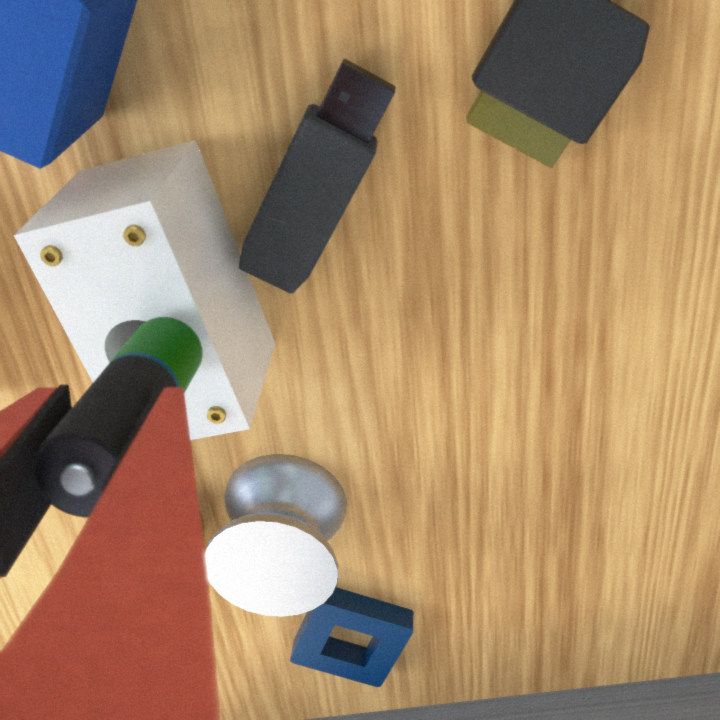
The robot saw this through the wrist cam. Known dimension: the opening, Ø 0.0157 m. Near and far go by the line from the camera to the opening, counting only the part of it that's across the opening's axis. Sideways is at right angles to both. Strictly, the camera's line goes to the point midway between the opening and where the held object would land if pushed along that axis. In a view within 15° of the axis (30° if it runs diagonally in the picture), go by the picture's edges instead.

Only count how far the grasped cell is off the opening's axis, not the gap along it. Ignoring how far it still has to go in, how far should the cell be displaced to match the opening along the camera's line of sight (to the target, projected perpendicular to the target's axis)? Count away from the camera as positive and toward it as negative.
+5.7 mm

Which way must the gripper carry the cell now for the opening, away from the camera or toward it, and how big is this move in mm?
Away from the camera, 5.7 mm.

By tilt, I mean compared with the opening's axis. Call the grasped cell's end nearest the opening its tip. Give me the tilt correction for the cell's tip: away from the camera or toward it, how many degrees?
Toward the camera, 10°

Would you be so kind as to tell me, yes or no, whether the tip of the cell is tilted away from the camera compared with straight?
Yes

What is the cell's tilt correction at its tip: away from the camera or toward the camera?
The tip needs 10° toward the camera.

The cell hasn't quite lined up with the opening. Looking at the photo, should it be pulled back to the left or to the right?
It should be pulled back to the left.

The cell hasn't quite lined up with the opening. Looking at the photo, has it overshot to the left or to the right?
It has overshot to the right.

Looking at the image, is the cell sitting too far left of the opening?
No
